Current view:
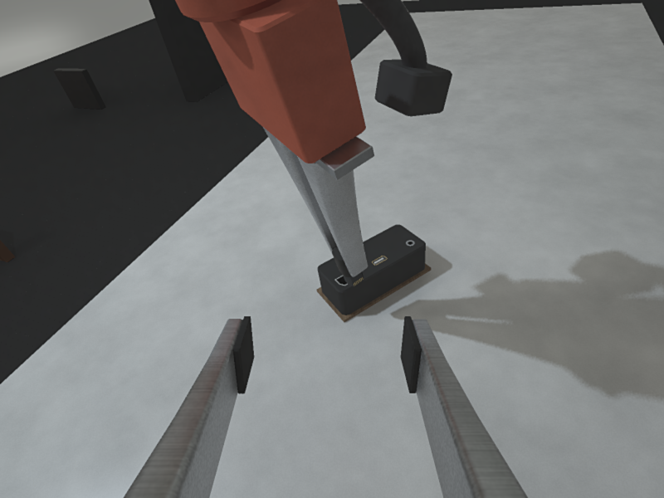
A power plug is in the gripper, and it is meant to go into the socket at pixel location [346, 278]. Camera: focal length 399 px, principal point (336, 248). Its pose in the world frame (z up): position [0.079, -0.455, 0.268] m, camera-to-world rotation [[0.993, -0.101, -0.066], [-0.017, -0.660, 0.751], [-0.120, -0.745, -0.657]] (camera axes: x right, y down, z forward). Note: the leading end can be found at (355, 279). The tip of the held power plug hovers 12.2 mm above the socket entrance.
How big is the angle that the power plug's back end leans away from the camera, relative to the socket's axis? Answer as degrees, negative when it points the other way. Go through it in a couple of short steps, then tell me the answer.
Leading end at (355, 279)
10 mm back along its center line: (352, 272)
If it were straight, that would be at (354, 270)
The difference has a component of 1.3 px closer to the camera
At about 0.92 px/mm, that's 1.3 / 0.92 = 1.4 mm
Its back end leans asin(1.4 / 10) = 8° that way, so its leading end points farther from the camera
Final answer: -8
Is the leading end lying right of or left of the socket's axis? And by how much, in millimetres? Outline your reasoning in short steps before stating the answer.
Leading end at (355, 279), socket at (346, 278)
Gap along the axis ≈ 12.2 mm
Pushed straight in, it lands at (356, 290)
Its miss has a component of 9.0 px right
Scale that way ≈ 1.23 px/mm
Offset = 9.0 / 1.23 = 7.3 mm
Final answer: right, 7.3 mm
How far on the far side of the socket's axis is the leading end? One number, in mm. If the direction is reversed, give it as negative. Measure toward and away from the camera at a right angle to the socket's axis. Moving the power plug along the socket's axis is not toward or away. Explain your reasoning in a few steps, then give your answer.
Leading end at (355, 279), socket at (346, 278)
Gap along the axis ≈ 12.2 mm
Pushed straight in, it lands at (356, 290)
Its miss has a component of 12.6 px closer to the camera
Scale that way ≈ 0.9 px/mm
Offset = 12.6 / 0.9 = 14.0 mm
Final answer: -14.0
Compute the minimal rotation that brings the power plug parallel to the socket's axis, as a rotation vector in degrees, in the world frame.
[-8, 8, 0]
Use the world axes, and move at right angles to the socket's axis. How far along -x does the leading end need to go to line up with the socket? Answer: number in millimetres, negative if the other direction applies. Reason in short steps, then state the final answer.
Move right ≈ -7.3 mm, along [1.00, 0.06, 0.00]
Move farther from the camera ≈ 14.0 mm, along [-0.06, 1.00, 0.00]
x: -7.3 × 1.0 + 14.0 × -0.06 = -8.1 mm
Final answer: 8.1
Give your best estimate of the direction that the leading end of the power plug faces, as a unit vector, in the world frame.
[0.13, 0.14, -0.98]
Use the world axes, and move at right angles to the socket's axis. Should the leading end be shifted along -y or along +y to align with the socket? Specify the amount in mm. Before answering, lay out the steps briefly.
Move right ≈ -7.3 mm, along [1.00, 0.06, 0.00]
Move farther from the camera ≈ 14.0 mm, along [-0.06, 1.00, 0.00]
y: -7.3 × 0.06 + 14.0 × 1.0 = 13.6 mm
Final answer: +y, 13.6 mm
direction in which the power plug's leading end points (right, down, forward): [0.25, 0.62, 0.74]
